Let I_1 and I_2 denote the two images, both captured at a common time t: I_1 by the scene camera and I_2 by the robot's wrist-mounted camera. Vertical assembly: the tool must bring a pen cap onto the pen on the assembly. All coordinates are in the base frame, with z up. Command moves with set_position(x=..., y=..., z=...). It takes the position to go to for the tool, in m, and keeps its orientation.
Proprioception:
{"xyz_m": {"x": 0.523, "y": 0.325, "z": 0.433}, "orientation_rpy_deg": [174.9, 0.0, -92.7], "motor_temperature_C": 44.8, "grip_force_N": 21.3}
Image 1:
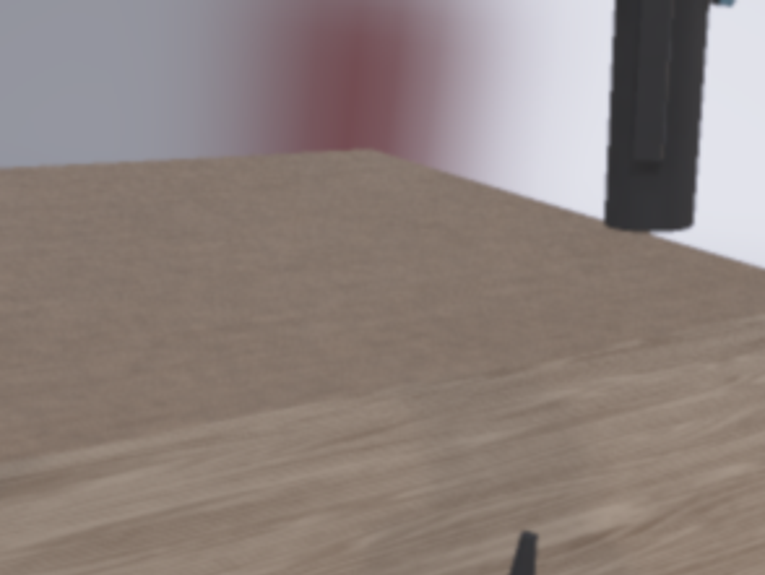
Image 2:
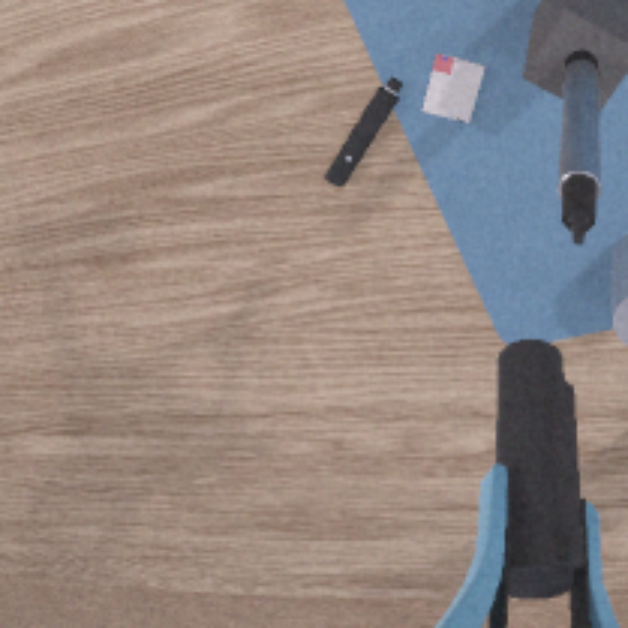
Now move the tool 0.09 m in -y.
set_position(x=0.523, y=0.235, z=0.433)
